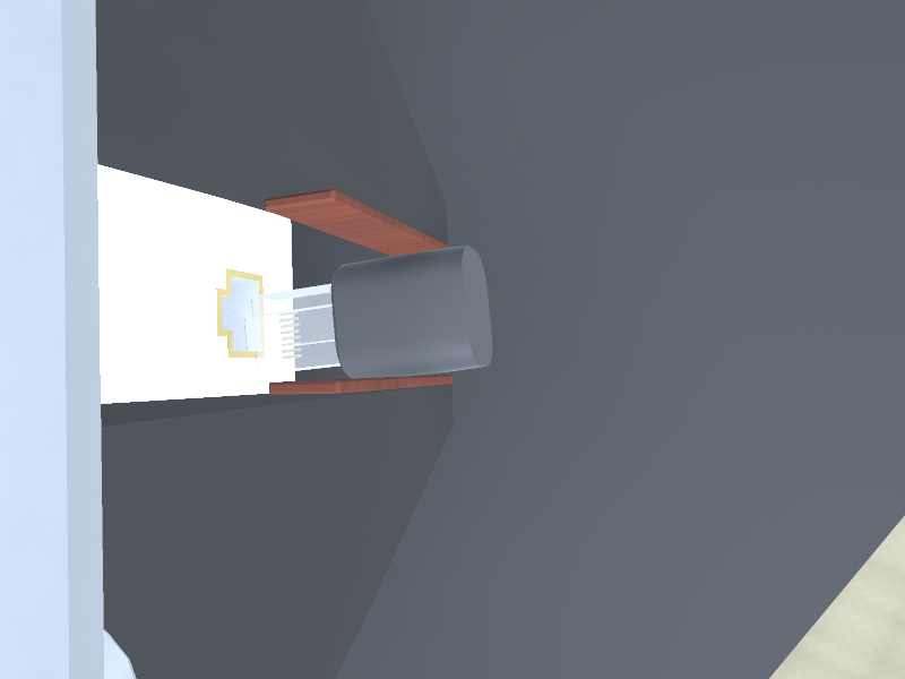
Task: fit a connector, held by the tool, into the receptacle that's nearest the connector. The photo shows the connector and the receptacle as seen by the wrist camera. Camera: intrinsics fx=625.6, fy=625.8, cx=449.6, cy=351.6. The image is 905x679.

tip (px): [266, 335]
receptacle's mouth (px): [246, 315]
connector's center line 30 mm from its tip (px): [449, 310]
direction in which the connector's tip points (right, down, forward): [-0.95, 0.11, 0.30]
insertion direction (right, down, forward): [-0.93, 0.04, 0.36]
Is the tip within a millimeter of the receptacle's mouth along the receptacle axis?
no
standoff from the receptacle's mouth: 5.7 mm
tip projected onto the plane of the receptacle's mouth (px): [236, 337]
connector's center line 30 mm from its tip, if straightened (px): [445, 324]
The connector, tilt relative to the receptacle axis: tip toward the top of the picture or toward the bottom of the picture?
down
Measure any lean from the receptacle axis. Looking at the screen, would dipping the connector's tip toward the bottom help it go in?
No
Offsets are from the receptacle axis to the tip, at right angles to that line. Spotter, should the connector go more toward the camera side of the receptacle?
No
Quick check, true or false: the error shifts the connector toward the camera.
True
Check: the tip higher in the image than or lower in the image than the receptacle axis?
lower
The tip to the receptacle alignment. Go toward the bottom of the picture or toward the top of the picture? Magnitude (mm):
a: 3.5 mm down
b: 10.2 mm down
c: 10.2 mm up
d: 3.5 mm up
d
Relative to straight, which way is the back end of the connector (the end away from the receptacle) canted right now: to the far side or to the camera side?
Far side
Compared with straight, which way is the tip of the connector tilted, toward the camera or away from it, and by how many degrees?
Toward the camera, 4°
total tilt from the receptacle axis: 5 degrees
